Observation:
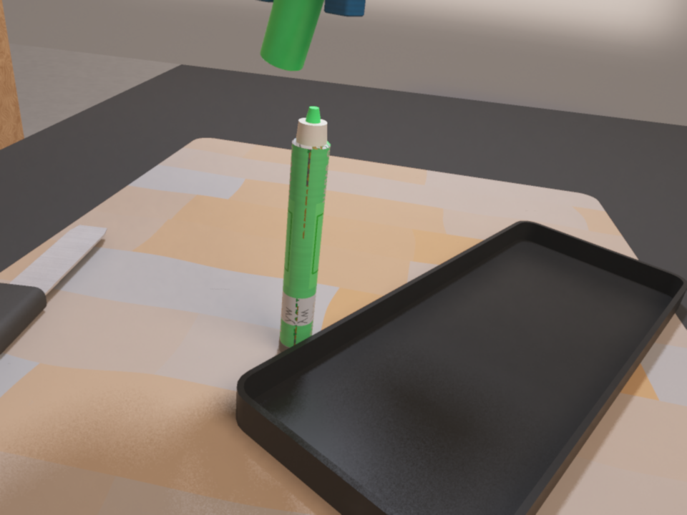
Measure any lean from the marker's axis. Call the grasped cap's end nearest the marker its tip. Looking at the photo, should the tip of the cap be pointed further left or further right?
It should be pointed further right.
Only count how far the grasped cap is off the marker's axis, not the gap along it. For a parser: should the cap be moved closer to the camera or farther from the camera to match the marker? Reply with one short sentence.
It should be moved closer to the camera.
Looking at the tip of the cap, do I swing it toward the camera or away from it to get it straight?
Toward
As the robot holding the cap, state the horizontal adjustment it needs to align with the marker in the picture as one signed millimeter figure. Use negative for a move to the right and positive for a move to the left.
-12.4 mm
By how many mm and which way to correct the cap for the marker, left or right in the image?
12.4 mm right
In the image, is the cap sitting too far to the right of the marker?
No
